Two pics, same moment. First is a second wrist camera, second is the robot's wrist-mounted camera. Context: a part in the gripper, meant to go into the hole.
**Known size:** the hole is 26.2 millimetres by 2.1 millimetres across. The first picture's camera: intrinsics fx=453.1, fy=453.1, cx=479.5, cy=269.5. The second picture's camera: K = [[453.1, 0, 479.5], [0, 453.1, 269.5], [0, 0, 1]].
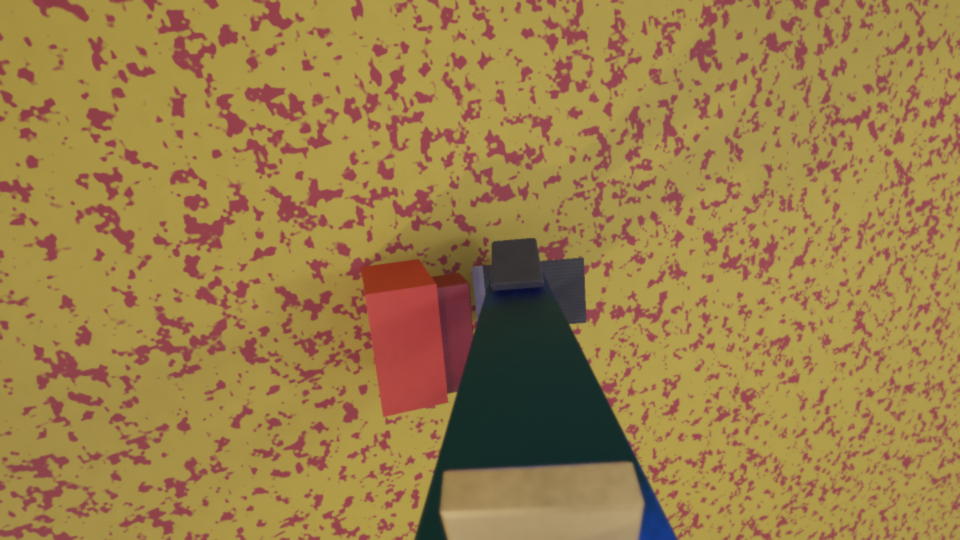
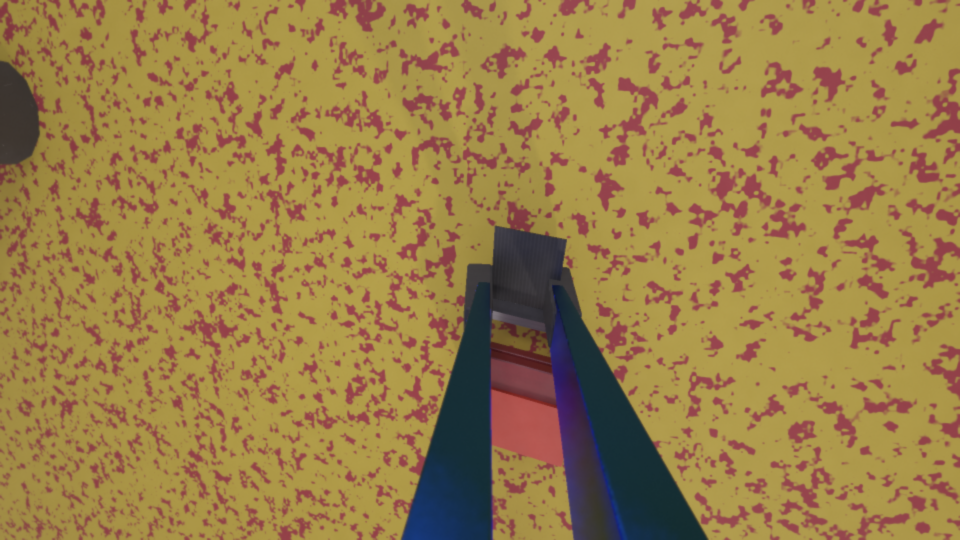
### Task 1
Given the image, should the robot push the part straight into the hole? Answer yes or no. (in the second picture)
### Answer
No. Tilt the part's tail end 4° right and 19° away from the camera, pivoting on its tip. Move the part 4.2 mm right and 13.8 mm toward the camera. Then guide it straight in.
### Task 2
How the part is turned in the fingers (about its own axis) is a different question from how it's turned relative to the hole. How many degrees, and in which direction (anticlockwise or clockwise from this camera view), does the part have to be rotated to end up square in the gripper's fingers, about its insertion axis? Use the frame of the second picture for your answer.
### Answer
18°, anticlockwise
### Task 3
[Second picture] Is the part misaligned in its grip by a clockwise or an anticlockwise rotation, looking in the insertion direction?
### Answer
Clockwise
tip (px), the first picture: (475, 299)
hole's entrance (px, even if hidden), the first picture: (468, 329)
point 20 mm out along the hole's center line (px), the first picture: (523, 319)
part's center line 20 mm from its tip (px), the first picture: (529, 295)
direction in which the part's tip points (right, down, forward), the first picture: [-0.99, 0.08, 0.07]
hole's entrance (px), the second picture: (525, 358)
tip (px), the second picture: (520, 325)
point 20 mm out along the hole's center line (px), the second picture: (536, 305)
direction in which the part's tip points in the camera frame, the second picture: [-0.04, 0.84, 0.54]
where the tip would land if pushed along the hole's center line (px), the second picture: (516, 340)
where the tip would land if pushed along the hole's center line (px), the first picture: (457, 302)
